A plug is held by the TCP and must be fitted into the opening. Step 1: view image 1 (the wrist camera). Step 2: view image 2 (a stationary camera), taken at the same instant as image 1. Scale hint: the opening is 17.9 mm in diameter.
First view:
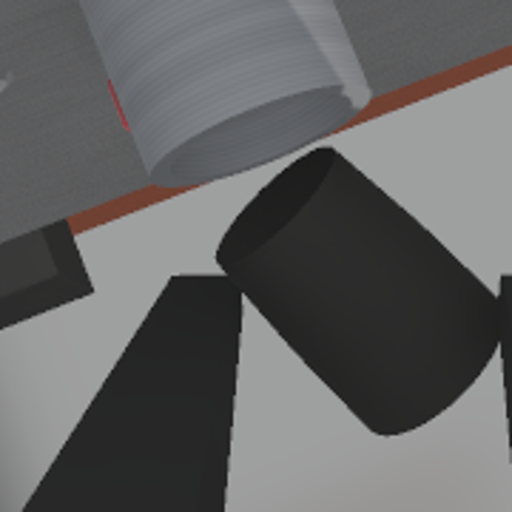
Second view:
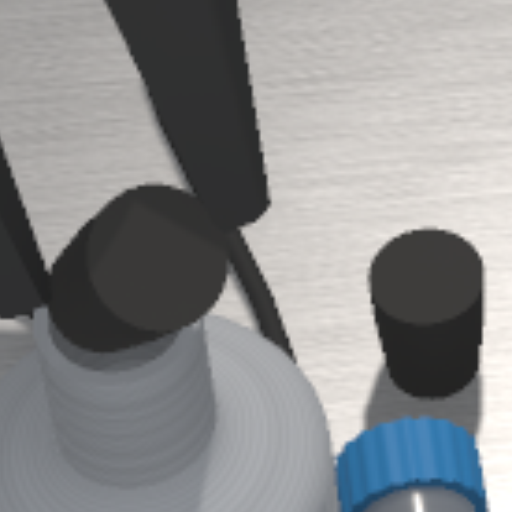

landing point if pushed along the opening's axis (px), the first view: (250,145)
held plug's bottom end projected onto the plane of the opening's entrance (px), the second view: (107,321)
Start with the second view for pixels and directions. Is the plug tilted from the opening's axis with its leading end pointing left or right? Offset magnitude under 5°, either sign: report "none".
left
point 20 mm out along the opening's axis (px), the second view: (100,221)
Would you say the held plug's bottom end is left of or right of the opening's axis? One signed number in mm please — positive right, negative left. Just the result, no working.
-1.4
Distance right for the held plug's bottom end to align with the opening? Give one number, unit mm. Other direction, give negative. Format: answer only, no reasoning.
1.4
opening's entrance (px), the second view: (116,314)
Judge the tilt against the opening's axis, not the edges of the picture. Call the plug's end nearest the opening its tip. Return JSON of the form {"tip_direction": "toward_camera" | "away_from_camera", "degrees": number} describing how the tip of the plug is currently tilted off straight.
{"tip_direction": "away_from_camera", "degrees": 28}
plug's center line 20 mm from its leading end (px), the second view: (151,262)
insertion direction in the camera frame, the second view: [0.00, 0.72, 0.69]
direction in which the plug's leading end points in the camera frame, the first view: [-0.66, -0.66, -0.36]
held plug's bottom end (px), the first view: (274,204)
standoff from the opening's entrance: 6.0 mm
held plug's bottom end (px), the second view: (102,294)
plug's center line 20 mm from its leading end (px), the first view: (413,343)
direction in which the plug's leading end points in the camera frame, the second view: [-0.43, 0.36, 0.83]
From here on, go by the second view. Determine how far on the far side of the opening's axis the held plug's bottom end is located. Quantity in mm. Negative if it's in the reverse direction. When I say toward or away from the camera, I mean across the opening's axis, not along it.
-0.8
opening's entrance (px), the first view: (262,138)
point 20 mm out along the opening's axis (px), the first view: (344,339)
